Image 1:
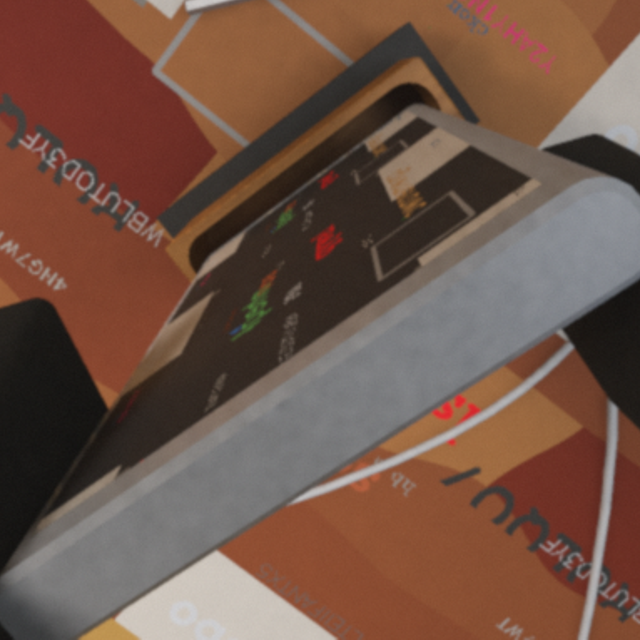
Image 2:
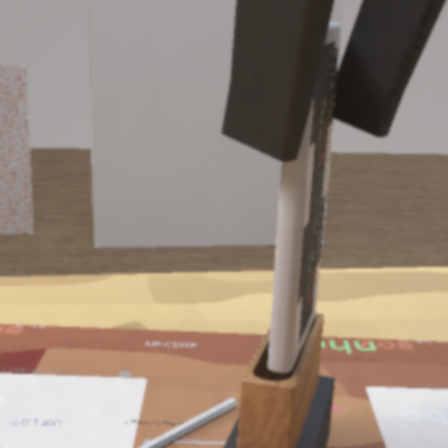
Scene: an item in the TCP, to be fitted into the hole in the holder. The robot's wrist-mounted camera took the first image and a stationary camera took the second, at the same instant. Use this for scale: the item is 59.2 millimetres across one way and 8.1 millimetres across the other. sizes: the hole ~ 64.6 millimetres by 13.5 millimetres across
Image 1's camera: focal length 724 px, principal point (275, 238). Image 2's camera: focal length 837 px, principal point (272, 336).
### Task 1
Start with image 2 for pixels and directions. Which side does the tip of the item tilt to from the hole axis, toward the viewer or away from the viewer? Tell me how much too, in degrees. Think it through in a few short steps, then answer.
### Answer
If it were straight, the item would be seen about 67° from end-on
It's seen about 67° from end-on
Its rear end leans 67 - 67 = 0°
Final answer: 0°

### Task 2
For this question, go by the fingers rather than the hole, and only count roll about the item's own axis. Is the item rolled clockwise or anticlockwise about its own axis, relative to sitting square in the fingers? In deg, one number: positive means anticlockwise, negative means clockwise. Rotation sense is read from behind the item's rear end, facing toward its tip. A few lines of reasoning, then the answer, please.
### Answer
Across its tip, its midline runs from (284, 338) to (302, 340)
Square in the fingers, that would run from (285, 337) to (301, 342)
So it's rolled about 20° anticlockwise
Final answer: 20

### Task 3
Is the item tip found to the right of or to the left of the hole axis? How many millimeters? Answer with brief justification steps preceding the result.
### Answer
Tip at (293, 339), hole at (286, 343)
Gap along the axis ≈ 1.6 mm
Pushed straight in, it lands at (293, 343)
Its miss has a component of 6.4 px to the right
Scale that way ≈ 2.79 px/mm
Offset = 6.4 / 2.79 = 2.3 mm
Final answer: 2.3 mm right
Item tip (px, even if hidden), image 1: (318, 197)
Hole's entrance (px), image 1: (310, 189)
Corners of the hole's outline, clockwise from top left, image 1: (178, 250), (414, 70), (452, 123), (215, 296)
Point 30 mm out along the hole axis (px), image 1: (306, 215)
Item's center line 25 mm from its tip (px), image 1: (315, 221)
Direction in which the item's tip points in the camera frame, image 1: [0.08, -0.23, 0.97]
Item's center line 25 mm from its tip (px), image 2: (298, 273)
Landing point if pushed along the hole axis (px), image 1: (318, 196)
